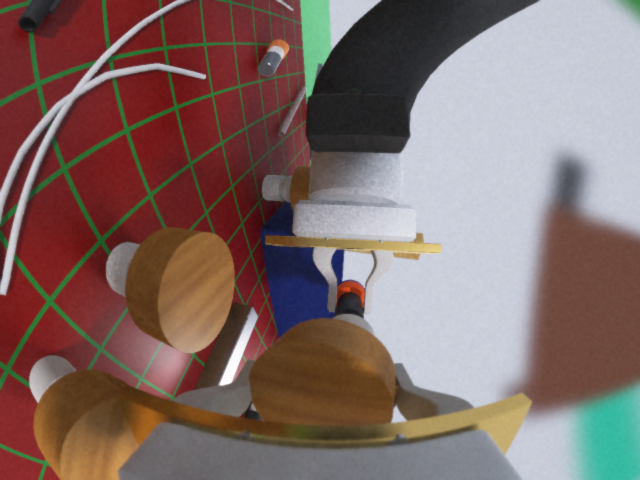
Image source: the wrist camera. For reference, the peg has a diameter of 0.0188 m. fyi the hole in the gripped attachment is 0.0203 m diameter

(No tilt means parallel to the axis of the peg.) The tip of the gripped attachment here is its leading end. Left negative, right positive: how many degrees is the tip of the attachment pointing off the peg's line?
10°

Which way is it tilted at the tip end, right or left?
right
